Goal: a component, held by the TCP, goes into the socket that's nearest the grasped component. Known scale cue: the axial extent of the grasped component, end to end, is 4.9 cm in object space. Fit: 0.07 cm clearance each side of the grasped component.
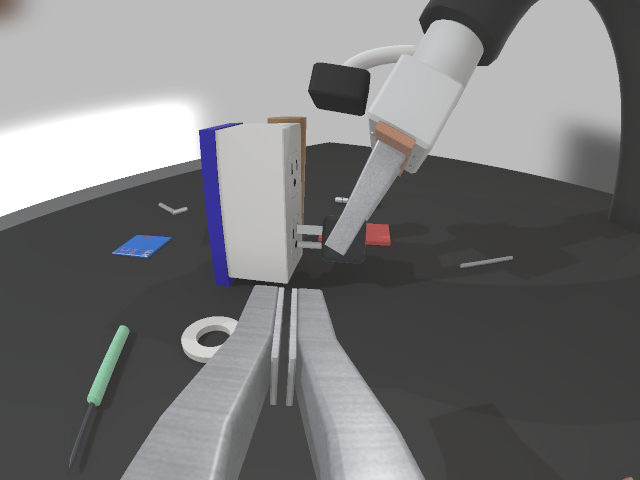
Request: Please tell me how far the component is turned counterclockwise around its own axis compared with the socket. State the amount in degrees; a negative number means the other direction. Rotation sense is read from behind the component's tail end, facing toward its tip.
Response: -21
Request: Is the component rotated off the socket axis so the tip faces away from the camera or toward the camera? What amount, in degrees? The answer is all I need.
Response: toward, 1°
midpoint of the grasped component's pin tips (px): (298, 236)
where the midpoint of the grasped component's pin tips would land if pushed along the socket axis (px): (296, 235)
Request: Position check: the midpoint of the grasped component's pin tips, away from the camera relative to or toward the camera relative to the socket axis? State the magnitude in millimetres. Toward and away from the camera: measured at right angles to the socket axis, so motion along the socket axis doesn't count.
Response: Unclear from this view: somewhere between 6.0 mm toward and 8.0 mm away. A closer look or another angle would help.
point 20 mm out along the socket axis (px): (323, 239)
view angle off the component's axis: 78°
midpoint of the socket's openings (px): (295, 237)
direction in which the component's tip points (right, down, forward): [-0.99, -0.07, 0.14]
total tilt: 1°
